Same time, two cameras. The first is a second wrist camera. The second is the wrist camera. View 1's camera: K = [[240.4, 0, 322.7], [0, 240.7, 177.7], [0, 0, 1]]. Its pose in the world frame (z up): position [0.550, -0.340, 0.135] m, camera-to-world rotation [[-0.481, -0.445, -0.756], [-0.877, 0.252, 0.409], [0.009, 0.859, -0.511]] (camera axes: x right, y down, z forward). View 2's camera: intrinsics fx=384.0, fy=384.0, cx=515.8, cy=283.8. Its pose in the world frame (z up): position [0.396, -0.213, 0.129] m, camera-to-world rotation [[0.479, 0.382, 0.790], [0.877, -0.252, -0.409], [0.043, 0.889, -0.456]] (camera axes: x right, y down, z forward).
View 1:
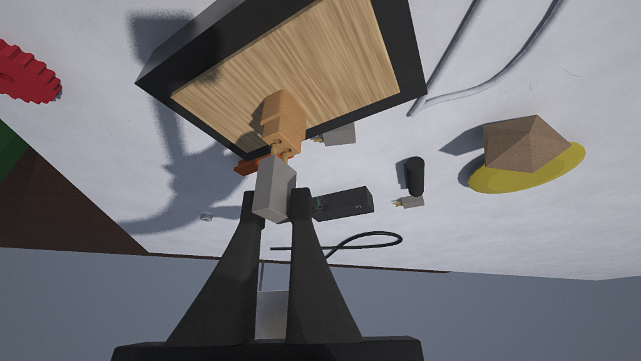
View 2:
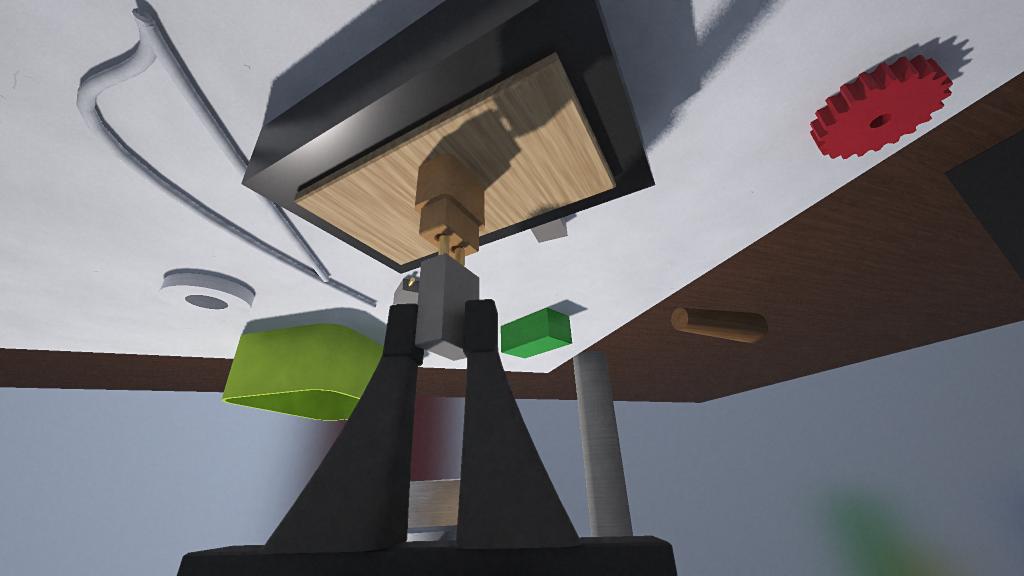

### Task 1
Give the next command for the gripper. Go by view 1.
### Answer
Move the held plug 1 mm to the right and 2 mm nearer to the camera. Then slide it straight in.
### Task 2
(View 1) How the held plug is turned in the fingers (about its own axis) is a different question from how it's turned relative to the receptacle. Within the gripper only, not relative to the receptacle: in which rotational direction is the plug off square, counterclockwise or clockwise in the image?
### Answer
Counterclockwise
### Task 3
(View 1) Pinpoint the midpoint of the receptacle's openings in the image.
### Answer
[282, 146]
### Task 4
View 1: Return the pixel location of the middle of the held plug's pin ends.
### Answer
[280, 150]
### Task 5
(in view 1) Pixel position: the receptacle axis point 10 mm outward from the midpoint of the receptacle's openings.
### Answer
[280, 163]
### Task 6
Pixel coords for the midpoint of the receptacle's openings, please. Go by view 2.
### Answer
[450, 243]
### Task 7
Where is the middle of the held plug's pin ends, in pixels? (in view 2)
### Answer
[452, 244]
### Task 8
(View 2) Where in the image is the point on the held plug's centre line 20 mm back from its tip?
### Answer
[450, 302]
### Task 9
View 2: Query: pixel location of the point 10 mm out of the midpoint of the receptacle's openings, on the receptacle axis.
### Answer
[448, 271]
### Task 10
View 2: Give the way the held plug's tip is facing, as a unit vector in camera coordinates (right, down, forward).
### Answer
[-0.04, -0.88, 0.47]
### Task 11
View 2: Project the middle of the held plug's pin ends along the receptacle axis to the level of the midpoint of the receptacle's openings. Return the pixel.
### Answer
[452, 241]
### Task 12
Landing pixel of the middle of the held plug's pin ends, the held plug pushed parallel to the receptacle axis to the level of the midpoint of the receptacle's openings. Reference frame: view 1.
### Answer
[280, 148]
